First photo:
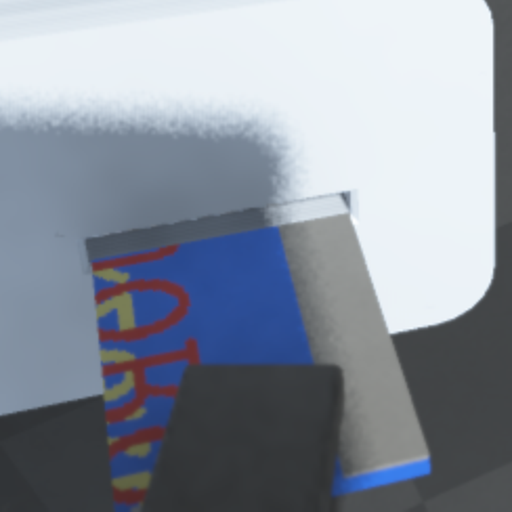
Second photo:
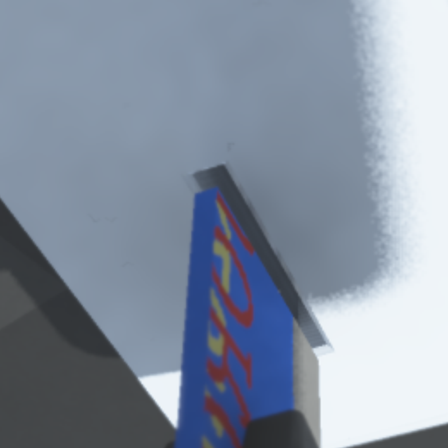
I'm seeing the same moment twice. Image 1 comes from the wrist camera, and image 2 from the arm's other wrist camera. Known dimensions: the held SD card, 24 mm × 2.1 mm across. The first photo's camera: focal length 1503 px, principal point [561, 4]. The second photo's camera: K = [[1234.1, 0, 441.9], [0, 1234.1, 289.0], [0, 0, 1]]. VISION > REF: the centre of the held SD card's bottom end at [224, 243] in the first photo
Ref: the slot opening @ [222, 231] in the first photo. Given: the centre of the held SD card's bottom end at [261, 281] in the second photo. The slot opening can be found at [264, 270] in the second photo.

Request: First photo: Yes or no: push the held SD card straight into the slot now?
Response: Yes. It's lined up and straight, so guide it straight in.

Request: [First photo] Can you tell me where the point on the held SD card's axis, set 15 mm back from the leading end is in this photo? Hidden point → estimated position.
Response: [247, 351]

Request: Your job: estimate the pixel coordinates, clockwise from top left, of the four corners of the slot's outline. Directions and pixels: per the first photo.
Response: [84, 243], [351, 195], [352, 219], [89, 268]

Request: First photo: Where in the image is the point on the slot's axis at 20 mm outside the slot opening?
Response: [253, 377]

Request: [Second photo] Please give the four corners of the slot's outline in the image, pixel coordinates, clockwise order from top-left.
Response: [191, 178], [223, 168], [327, 349], [298, 357]

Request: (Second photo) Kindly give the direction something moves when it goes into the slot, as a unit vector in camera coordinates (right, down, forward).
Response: [-0.09, -0.71, 0.70]

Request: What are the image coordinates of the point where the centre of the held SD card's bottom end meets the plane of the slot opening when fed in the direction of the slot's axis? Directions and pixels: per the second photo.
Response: [261, 270]

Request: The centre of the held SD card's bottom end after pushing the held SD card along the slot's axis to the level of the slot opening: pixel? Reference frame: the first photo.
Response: [222, 233]
